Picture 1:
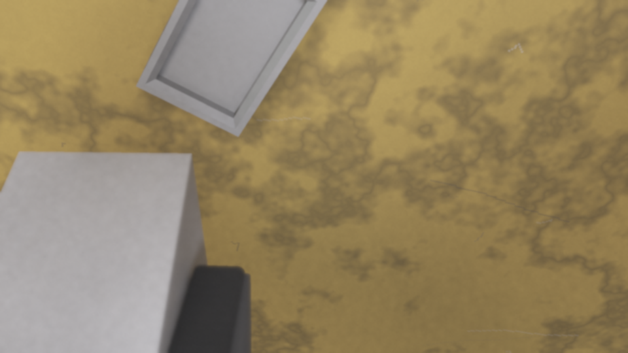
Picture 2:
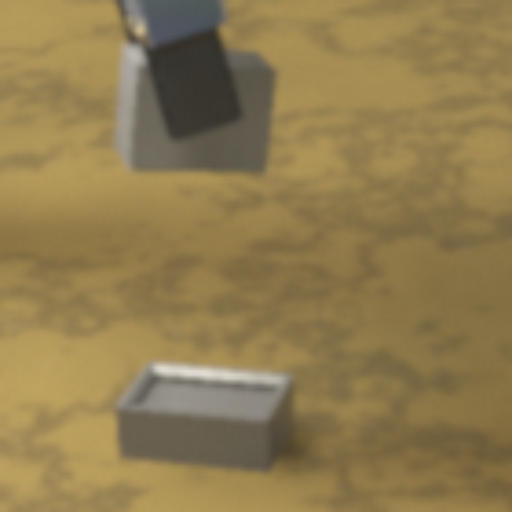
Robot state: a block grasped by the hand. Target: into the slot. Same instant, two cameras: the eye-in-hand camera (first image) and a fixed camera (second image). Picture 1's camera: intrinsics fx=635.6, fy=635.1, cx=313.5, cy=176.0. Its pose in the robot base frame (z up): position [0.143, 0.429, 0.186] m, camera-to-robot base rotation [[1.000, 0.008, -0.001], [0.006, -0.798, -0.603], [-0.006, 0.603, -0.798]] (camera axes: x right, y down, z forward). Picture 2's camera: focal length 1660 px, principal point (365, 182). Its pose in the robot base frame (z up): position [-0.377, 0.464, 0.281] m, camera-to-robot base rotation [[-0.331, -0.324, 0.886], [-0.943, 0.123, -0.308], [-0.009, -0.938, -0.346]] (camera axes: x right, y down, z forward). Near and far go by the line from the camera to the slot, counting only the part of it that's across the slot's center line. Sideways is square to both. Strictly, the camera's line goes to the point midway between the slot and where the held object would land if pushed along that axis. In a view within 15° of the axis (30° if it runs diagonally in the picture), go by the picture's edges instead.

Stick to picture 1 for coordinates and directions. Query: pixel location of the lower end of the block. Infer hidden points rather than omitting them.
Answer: (131, 242)

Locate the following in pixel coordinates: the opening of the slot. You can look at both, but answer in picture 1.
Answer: (227, 44)

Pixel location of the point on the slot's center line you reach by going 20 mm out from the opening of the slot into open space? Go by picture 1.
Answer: (218, 78)

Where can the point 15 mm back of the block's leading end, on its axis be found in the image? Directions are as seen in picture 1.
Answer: (114, 316)

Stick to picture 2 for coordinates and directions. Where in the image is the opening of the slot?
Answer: (205, 390)

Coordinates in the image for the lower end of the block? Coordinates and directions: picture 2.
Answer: (189, 161)

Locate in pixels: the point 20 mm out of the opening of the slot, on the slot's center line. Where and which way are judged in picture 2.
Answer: (203, 337)

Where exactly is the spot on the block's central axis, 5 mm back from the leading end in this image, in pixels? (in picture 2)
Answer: (191, 146)

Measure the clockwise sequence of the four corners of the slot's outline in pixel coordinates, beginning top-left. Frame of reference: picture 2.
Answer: (156, 368), (278, 379), (258, 414), (131, 402)

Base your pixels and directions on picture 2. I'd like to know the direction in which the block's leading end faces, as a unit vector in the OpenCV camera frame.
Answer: [-0.12, 0.95, 0.28]

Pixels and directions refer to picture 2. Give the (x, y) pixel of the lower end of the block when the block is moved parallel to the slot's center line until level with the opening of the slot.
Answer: (201, 400)

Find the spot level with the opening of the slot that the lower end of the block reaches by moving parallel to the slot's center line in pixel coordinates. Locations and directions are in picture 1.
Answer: (202, 34)

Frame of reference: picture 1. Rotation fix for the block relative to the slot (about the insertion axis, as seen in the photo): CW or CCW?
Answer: CW

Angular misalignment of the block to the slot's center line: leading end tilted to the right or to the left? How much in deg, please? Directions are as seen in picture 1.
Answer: Left, 4°

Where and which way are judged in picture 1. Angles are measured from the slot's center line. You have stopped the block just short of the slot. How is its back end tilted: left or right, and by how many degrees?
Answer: Right, 4°

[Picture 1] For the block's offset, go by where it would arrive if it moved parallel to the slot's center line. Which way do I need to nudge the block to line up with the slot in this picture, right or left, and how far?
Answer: Right, 7 mm

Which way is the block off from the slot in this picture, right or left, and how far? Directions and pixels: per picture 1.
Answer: Left, 7 mm

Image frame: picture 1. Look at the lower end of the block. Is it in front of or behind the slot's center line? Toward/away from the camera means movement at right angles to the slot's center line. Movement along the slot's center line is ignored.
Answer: In front

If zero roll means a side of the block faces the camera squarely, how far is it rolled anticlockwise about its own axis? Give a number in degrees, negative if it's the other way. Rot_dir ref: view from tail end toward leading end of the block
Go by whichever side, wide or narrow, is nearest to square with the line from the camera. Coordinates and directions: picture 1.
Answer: 17

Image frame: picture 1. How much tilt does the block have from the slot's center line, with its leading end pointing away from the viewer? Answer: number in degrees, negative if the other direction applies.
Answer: -7
